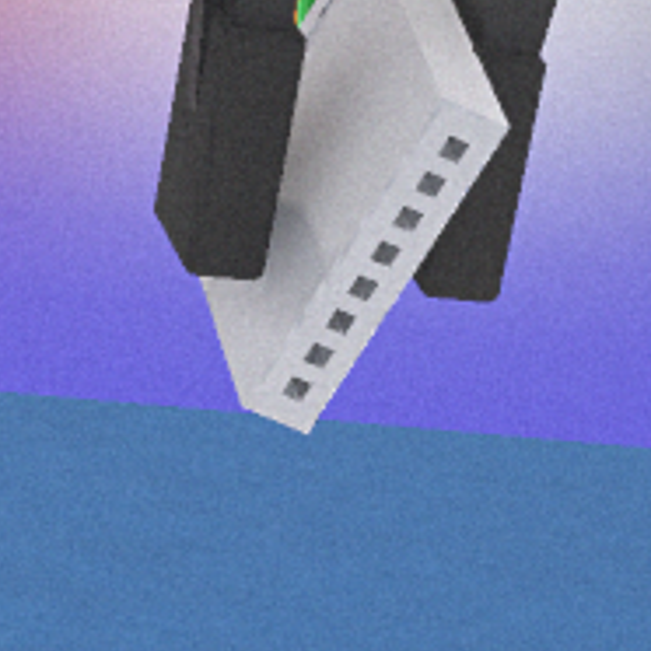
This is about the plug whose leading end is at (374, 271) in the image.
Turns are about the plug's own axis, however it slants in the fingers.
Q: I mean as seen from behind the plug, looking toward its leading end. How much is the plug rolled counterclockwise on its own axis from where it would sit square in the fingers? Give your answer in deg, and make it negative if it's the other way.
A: 19
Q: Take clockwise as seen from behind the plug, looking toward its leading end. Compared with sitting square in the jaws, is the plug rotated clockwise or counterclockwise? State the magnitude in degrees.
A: 19 degrees counterclockwise
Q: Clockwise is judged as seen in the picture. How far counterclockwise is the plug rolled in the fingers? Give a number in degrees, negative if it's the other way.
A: -19
